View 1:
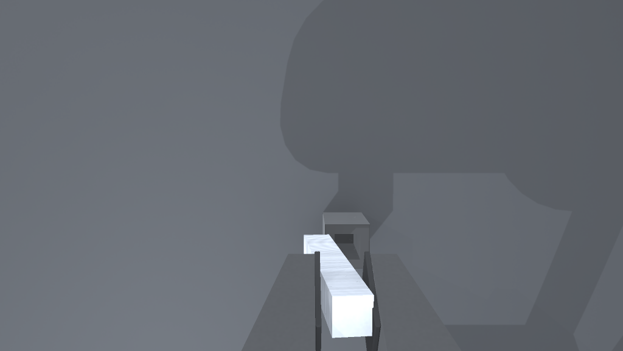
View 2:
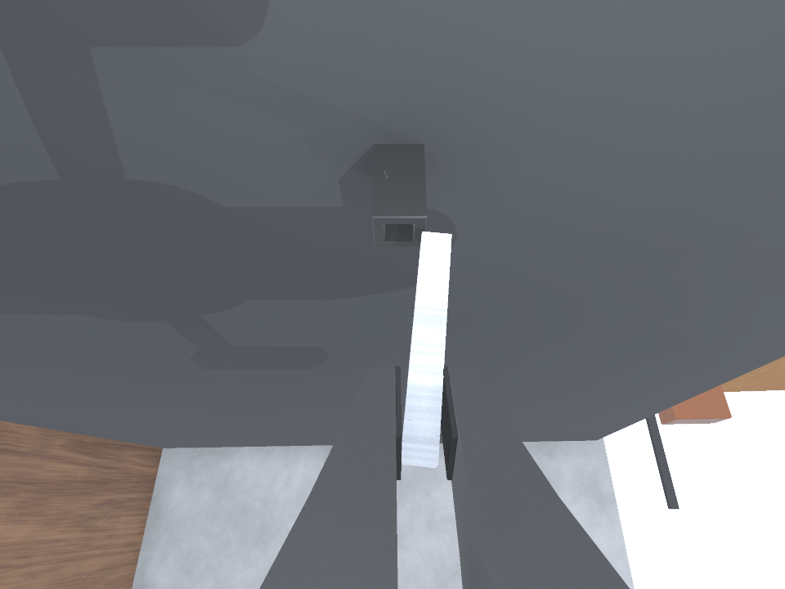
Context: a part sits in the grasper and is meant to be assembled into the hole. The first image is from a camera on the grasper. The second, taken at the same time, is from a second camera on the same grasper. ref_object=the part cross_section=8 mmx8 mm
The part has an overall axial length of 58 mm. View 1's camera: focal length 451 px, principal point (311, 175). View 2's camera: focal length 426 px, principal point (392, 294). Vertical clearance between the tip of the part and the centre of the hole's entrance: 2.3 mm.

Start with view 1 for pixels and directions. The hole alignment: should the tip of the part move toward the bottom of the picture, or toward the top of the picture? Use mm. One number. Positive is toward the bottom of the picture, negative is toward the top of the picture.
0
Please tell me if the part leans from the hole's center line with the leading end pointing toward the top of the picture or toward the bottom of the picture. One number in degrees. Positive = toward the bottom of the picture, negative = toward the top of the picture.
0
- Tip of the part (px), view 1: (316, 247)
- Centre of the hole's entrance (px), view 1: (347, 246)
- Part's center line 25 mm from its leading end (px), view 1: (327, 268)
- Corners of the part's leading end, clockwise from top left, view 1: (303, 234), (328, 234), (328, 259), (303, 259)
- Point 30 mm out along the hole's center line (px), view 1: (356, 273)
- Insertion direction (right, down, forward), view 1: [0.00, -0.07, 1.00]
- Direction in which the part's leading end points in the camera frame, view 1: [-0.11, -0.07, 0.99]
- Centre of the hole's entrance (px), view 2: (399, 233)
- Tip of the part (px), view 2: (435, 240)
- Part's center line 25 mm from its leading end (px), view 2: (429, 324)
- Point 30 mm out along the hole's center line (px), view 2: (400, 334)
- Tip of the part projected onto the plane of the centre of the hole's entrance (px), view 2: (435, 233)
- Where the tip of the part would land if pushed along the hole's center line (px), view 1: (316, 245)
